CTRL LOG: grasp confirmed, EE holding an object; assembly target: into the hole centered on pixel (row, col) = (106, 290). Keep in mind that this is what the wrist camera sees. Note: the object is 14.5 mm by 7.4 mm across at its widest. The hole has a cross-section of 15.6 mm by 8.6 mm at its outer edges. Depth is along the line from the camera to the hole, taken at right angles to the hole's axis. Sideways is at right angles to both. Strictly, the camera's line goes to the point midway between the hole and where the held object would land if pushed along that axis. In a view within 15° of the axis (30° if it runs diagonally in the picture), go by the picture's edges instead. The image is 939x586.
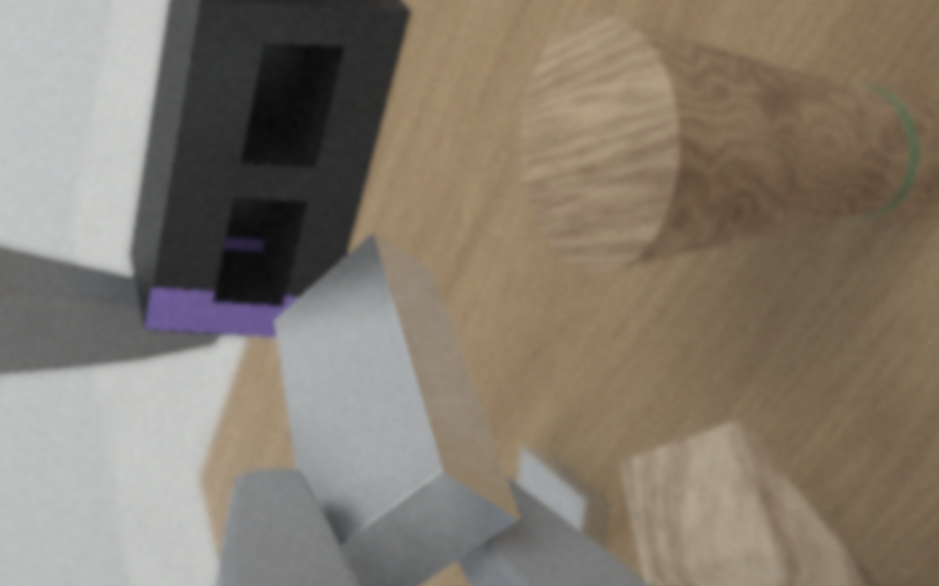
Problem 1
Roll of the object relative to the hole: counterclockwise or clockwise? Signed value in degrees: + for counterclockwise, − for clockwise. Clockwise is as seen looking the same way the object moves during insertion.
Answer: -30.0
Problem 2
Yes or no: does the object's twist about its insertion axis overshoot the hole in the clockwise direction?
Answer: Yes
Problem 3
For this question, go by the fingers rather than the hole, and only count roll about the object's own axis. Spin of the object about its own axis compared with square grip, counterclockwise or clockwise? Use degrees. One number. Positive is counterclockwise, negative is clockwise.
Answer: -30.0
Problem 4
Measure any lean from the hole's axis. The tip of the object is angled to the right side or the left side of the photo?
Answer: It is angled to the right side.
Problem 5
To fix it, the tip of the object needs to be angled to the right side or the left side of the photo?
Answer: It needs to be angled to the left side.
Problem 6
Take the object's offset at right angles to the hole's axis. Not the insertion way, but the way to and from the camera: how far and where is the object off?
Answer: 12.2 mm too far from the camera
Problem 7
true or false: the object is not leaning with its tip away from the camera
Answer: false
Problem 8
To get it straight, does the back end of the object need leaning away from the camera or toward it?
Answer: Away from the camera
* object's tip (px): [351, 295]
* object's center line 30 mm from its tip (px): [406, 517]
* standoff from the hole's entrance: 18.4 mm
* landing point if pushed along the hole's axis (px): [305, 197]
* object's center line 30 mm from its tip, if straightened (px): [457, 526]
